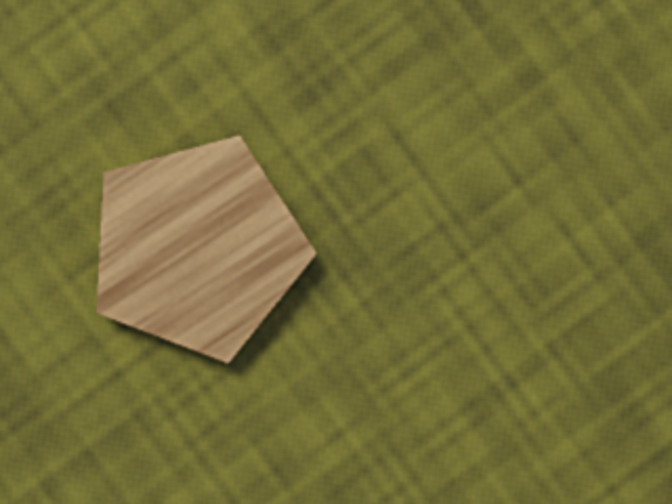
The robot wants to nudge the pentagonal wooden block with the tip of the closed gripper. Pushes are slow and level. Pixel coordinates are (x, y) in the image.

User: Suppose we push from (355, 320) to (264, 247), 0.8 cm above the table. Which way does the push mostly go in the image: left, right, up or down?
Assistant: left

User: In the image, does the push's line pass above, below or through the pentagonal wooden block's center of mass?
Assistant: Above it

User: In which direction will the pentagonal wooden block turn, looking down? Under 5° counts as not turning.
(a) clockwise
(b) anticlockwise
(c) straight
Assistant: b
